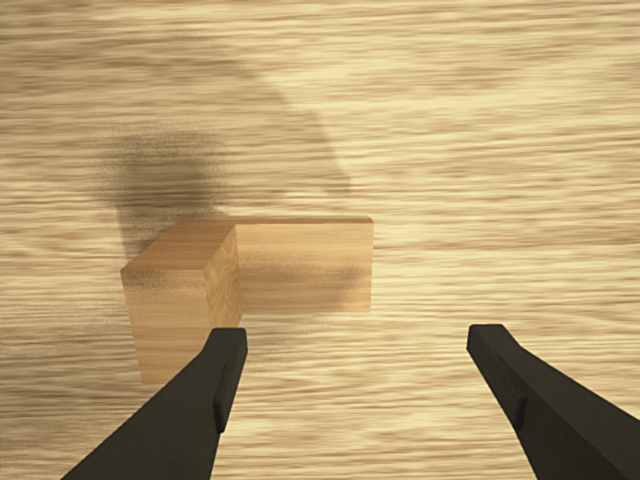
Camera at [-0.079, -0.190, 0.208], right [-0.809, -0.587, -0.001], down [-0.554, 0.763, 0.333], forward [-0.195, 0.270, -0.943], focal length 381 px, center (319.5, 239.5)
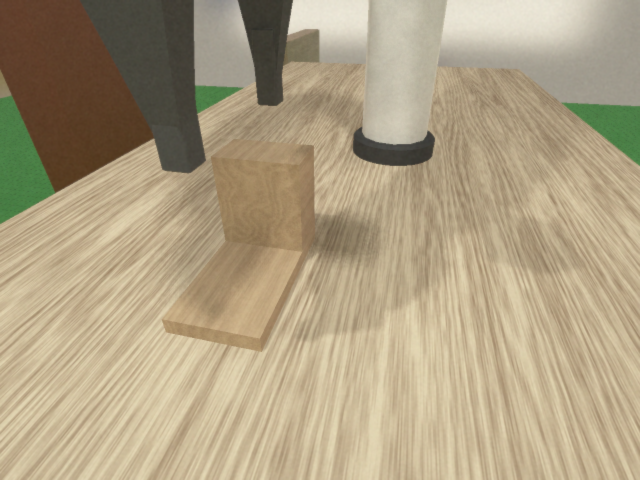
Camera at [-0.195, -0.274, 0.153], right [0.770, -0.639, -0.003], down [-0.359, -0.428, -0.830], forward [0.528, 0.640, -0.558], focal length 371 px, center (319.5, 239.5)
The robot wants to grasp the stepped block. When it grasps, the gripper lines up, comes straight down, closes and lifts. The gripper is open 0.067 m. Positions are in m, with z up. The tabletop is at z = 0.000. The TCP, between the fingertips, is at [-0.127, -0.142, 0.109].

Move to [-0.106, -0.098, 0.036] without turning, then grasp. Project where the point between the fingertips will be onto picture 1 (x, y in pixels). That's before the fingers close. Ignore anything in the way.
[256, 295]

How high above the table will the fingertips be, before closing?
0.036 m

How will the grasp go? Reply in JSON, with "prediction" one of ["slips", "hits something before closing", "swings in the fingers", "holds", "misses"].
{"prediction": "hits something before closing"}
